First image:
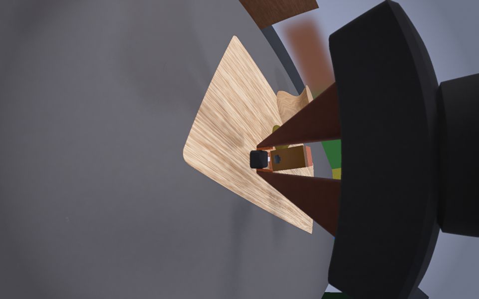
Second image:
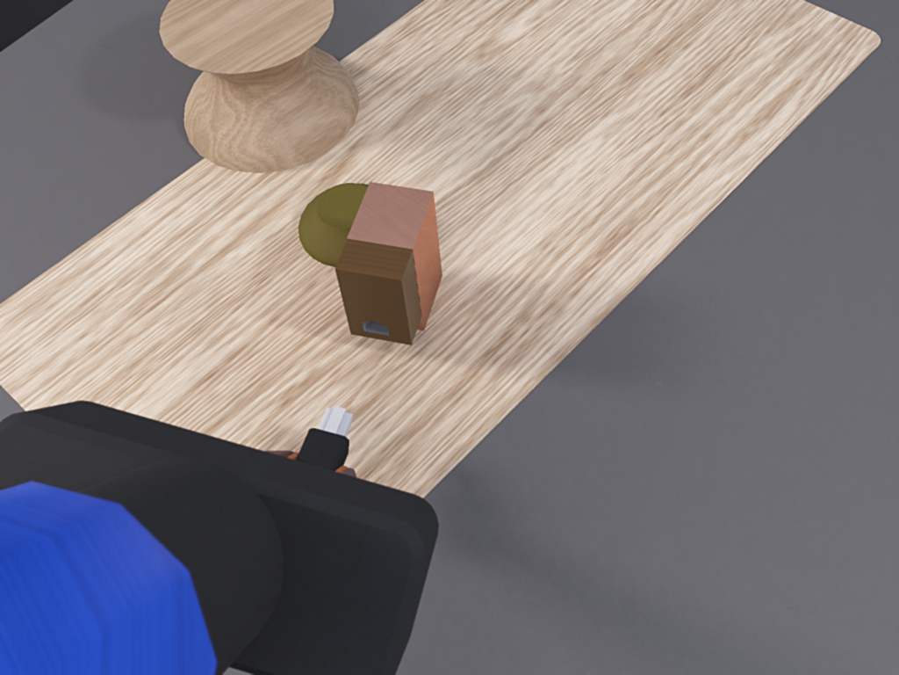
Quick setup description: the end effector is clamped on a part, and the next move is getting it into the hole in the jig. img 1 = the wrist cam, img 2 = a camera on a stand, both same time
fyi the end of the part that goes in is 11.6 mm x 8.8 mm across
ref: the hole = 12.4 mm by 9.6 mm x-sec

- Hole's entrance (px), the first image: [276, 159]
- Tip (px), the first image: [265, 159]
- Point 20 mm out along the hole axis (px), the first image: [271, 159]
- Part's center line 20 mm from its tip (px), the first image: [260, 159]
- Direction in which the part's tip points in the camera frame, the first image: [0.38, 0.04, 0.93]
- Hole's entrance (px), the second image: [375, 328]
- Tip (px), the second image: [339, 415]
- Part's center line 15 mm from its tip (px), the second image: [329, 440]
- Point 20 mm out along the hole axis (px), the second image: [363, 363]
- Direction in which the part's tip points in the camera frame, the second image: [0.22, -0.68, 0.70]
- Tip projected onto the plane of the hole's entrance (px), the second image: [374, 320]
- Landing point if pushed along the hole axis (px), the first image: [281, 158]

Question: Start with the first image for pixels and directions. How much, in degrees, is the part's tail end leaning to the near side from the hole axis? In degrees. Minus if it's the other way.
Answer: +12

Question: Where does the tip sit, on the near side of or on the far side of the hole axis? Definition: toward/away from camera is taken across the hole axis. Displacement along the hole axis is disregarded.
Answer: Near side

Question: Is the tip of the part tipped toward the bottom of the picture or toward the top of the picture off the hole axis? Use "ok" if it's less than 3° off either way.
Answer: ok

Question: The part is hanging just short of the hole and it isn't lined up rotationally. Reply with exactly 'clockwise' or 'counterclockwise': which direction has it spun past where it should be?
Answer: clockwise

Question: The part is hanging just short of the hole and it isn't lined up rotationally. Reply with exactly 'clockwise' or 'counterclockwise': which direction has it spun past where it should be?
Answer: clockwise

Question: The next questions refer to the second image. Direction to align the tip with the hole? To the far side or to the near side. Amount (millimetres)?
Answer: 6.2 mm to the far side
